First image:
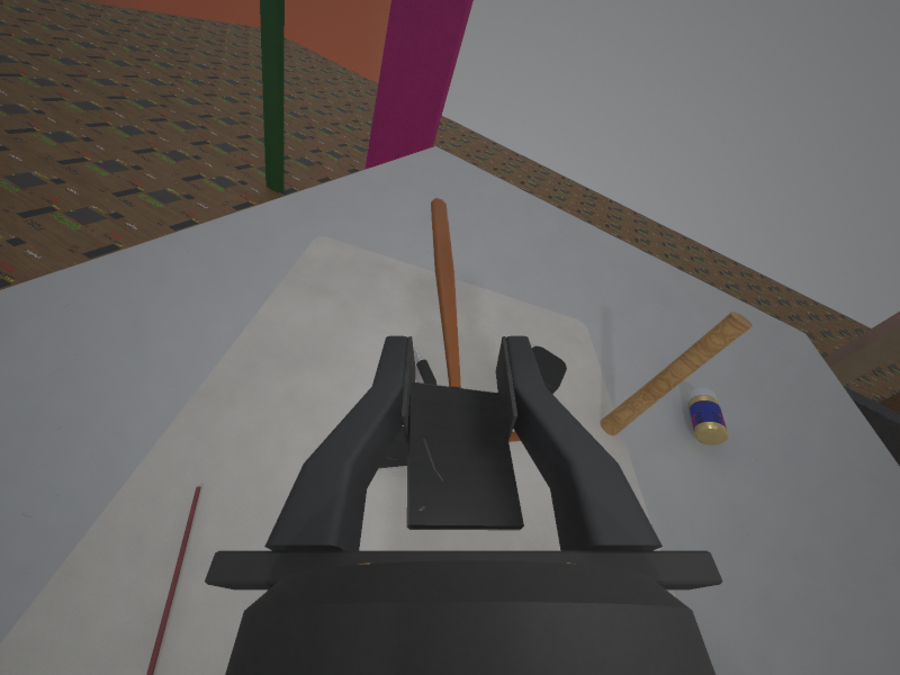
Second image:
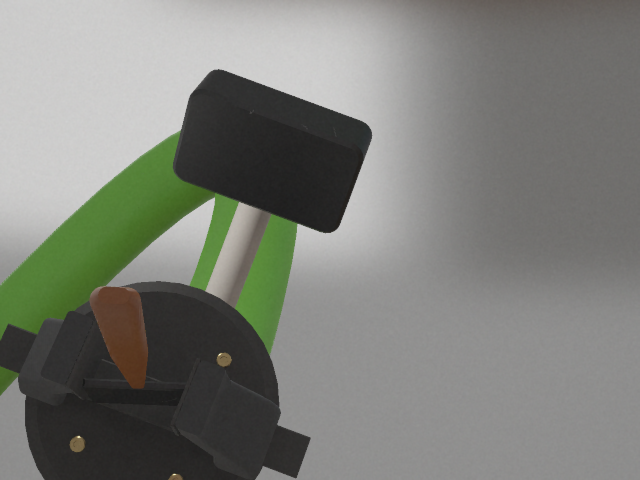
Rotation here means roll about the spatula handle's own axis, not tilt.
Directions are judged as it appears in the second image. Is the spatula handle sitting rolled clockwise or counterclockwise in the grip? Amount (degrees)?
19 degrees counterclockwise
